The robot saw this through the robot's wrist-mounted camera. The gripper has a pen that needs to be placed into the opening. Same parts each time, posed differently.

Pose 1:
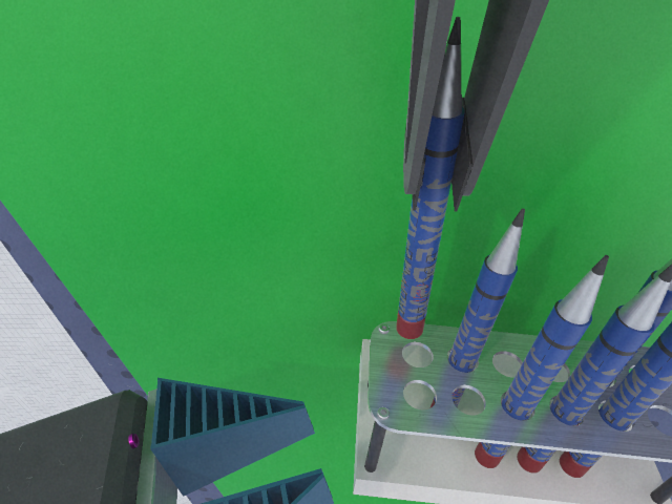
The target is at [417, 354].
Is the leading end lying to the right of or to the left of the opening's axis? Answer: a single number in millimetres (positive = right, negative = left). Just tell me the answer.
-5.7

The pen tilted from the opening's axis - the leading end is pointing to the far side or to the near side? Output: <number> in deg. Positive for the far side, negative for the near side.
3

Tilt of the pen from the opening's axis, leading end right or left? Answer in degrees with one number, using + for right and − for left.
3
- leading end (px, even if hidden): [409, 329]
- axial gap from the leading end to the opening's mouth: 7.9 mm

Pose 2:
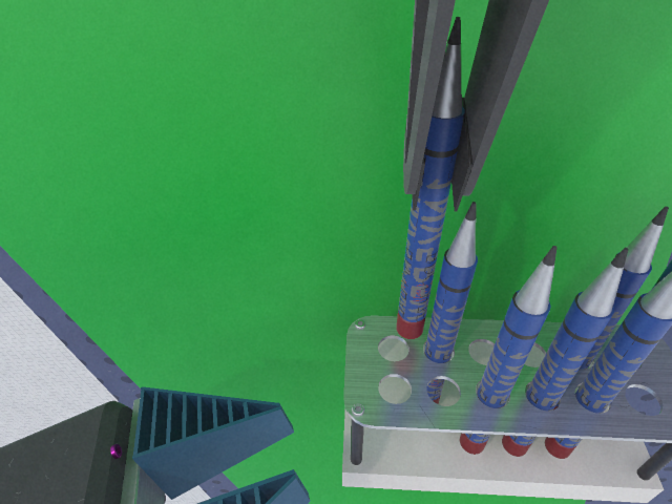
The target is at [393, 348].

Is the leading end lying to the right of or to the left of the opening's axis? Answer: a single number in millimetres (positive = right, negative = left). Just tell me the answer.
5.3

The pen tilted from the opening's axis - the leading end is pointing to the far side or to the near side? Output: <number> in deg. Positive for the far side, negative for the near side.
0

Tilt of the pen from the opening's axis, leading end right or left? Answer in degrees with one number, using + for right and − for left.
0
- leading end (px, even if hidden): [409, 329]
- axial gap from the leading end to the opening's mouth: 7.1 mm

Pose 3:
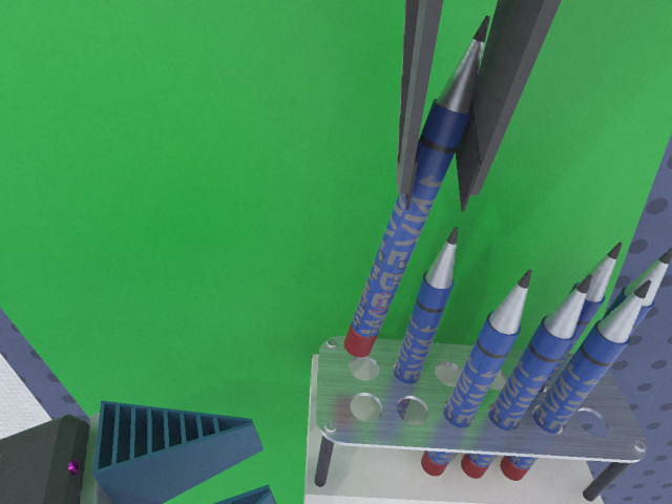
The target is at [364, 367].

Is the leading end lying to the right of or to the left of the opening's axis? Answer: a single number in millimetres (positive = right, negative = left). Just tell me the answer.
-4.6

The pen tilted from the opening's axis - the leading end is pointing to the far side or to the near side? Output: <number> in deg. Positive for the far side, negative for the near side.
-6

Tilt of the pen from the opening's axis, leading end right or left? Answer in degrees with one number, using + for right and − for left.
-7
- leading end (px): [356, 348]
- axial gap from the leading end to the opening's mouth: 18.9 mm

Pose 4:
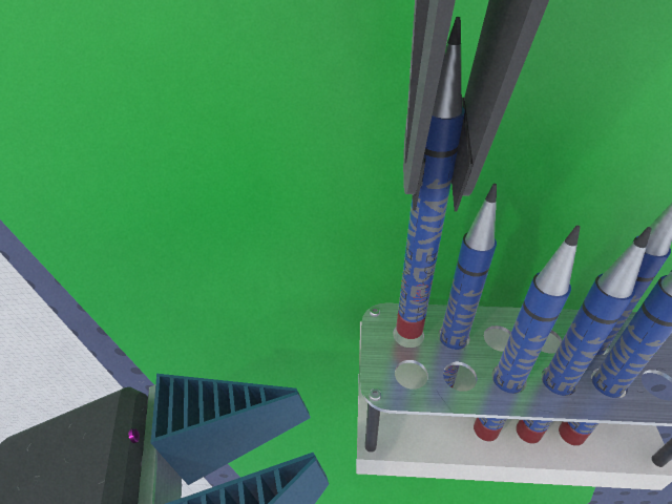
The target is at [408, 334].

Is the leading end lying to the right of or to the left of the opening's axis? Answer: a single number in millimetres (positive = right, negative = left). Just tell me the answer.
0.0

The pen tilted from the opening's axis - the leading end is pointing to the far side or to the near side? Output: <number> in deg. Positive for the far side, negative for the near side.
0

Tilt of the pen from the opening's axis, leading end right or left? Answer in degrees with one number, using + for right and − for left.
0
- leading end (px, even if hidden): [409, 329]
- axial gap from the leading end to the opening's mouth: 3.4 mm

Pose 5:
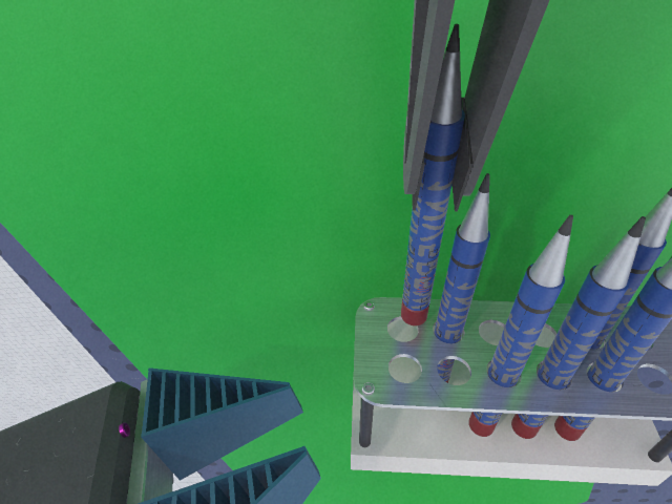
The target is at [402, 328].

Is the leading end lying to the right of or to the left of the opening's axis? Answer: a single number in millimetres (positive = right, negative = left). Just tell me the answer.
3.6

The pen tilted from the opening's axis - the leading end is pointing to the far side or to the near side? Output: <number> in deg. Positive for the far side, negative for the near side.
6

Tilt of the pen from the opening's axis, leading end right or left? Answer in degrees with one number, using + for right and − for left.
1
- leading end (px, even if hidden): [413, 315]
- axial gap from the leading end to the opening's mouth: 0.6 mm
